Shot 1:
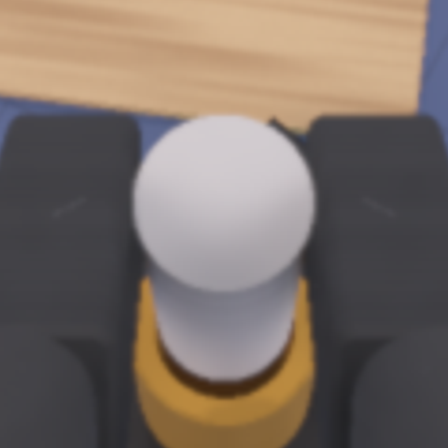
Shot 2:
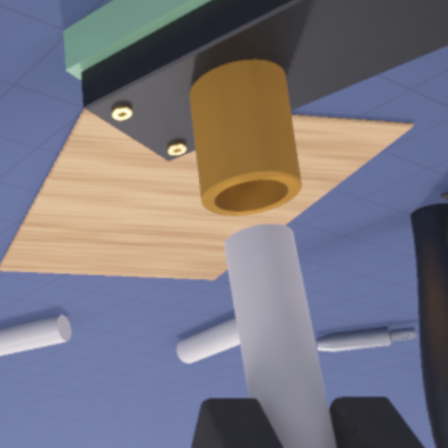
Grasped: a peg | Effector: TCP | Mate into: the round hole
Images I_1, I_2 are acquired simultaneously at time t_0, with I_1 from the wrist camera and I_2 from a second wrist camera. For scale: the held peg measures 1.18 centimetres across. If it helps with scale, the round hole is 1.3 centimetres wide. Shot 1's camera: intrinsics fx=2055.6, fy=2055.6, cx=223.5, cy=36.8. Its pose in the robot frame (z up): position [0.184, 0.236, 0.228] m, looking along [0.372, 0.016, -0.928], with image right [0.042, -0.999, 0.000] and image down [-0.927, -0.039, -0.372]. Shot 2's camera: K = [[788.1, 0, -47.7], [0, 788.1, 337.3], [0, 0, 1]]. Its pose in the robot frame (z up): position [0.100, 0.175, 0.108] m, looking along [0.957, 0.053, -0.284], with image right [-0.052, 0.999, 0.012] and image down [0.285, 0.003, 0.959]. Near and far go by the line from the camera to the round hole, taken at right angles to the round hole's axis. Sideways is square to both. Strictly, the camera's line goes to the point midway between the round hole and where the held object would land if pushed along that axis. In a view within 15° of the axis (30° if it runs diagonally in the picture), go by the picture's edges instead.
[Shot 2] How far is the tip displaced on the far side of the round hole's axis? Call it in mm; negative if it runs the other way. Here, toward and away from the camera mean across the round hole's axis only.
-1
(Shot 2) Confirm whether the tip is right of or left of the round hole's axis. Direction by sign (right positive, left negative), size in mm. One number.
0
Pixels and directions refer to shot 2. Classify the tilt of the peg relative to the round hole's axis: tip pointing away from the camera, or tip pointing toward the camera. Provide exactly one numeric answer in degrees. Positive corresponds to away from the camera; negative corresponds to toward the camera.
5
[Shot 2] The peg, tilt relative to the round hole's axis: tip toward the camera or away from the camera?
away
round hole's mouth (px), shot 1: [224, 329]
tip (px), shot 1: [224, 312]
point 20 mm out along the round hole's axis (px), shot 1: [224, 271]
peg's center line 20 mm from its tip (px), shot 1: [224, 273]
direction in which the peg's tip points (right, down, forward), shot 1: [0.00, 0.28, 0.96]
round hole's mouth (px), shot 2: [250, 196]
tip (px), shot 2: [258, 240]
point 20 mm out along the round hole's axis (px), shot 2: [264, 298]
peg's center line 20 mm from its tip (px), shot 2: [276, 342]
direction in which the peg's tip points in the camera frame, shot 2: [-0.01, -0.93, 0.38]
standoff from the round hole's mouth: 9 mm
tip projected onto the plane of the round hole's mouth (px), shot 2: [252, 194]
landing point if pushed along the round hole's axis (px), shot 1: [224, 336]
